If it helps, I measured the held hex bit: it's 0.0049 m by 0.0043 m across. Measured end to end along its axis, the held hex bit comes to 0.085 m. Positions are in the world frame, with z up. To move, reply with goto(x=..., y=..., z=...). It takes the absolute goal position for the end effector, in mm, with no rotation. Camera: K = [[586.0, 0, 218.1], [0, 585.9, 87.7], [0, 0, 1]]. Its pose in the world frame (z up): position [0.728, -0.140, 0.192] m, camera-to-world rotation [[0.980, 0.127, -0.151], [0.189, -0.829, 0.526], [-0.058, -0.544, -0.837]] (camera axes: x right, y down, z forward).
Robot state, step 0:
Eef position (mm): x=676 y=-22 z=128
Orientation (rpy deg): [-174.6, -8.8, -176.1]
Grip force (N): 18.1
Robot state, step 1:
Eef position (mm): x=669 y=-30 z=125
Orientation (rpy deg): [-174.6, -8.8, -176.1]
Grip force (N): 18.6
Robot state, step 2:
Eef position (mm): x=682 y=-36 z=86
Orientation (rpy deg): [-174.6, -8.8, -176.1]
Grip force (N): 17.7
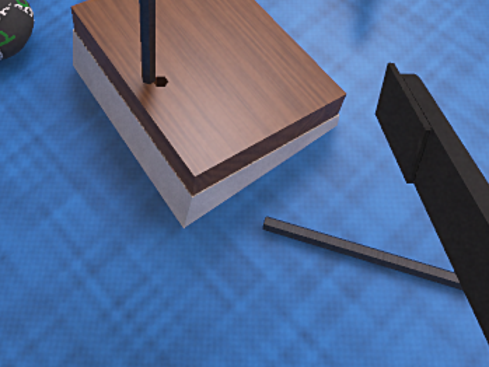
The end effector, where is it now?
x=682 y=-36 z=86

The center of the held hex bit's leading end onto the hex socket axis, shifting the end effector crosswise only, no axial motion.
goto(x=686, y=-34, z=85)

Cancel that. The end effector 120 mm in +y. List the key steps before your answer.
Now at x=682 y=-36 z=86
Move by x=0 y=120 z=0
x: 682 + 0 = 682
y: -36 + 120 = 84
z: 86 + 0 = 86
Final answer: goto(x=682, y=84, z=86)
